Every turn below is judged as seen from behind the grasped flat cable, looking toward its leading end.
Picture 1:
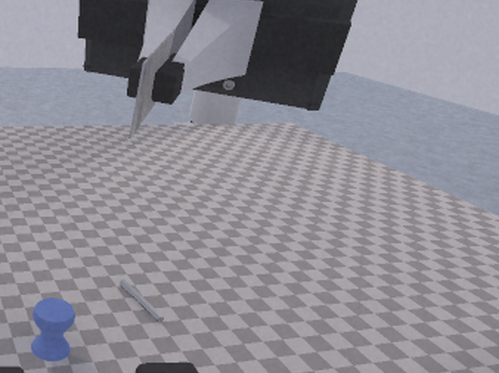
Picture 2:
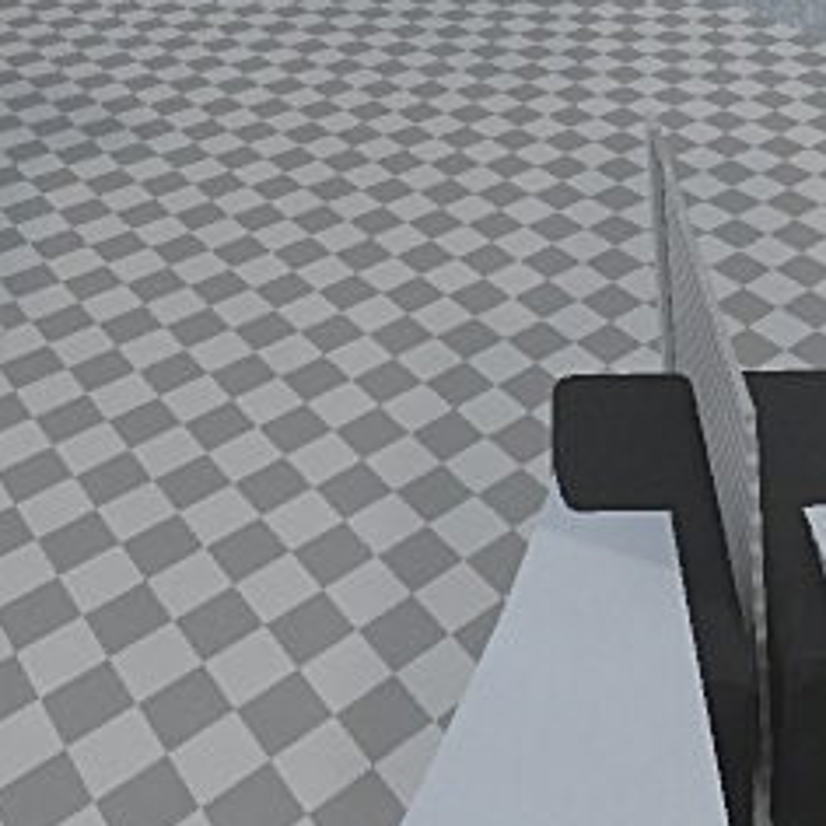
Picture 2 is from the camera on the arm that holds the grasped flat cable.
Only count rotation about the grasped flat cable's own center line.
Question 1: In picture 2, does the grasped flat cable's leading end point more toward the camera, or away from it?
away

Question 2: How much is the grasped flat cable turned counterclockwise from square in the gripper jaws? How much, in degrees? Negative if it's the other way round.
3

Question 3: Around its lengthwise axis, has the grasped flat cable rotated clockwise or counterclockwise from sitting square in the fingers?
counterclockwise
